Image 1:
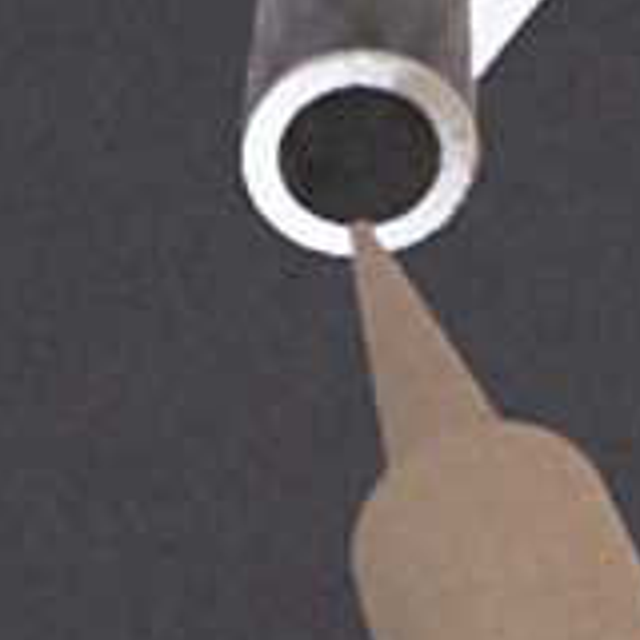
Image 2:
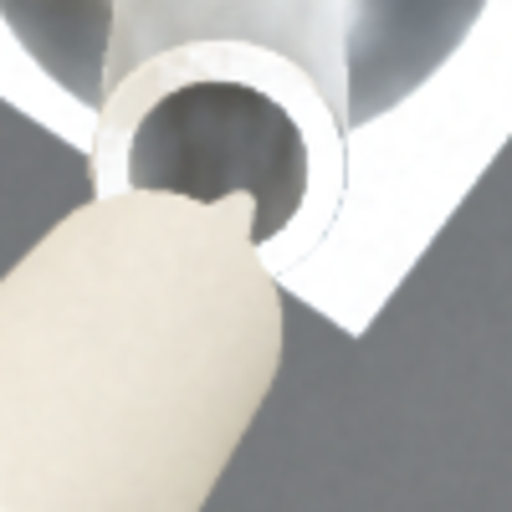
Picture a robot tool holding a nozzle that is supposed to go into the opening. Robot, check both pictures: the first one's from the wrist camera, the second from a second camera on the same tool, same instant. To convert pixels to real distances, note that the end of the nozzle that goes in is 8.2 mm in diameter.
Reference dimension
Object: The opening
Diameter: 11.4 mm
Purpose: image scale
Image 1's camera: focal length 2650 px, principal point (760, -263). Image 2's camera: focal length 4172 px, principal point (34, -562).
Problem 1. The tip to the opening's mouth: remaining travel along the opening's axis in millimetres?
7.1 mm
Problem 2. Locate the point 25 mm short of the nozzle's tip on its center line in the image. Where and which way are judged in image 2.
(184, 278)
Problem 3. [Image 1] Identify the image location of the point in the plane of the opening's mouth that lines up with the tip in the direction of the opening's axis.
(362, 177)
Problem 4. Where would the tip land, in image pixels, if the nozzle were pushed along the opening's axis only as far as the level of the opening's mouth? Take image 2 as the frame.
(243, 164)
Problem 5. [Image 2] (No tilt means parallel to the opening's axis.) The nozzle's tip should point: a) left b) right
a
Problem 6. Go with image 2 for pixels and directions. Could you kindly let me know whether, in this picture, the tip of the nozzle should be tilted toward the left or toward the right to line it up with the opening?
The tip should be tilted toward the left.
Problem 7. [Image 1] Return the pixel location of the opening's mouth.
(359, 157)
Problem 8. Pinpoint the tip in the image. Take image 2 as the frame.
(241, 204)
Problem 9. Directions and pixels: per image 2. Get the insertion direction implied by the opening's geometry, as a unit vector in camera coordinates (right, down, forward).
[0.07, -0.17, 0.98]
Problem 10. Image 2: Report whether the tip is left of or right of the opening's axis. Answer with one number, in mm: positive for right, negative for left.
1.5
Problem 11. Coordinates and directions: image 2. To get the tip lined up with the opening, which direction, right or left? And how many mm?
1.5 mm left
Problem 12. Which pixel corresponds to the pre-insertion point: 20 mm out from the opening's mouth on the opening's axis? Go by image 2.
(210, 286)
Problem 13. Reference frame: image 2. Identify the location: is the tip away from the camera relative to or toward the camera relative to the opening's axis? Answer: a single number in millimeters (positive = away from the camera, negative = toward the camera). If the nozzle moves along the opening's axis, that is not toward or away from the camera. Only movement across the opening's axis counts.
-0.3
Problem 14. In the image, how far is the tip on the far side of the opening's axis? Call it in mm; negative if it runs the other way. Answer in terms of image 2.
-0.3
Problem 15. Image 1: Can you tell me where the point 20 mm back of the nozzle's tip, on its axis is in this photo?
(417, 374)
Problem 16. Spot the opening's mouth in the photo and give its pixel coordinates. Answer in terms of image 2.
(218, 168)
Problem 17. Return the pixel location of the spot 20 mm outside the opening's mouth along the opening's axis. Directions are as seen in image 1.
(352, 321)
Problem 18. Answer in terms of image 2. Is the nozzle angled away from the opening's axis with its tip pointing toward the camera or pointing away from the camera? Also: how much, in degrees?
10° away
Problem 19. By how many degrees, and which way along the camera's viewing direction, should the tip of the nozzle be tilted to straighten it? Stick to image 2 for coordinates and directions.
10° toward the camera
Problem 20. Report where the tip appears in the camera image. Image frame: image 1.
(360, 231)
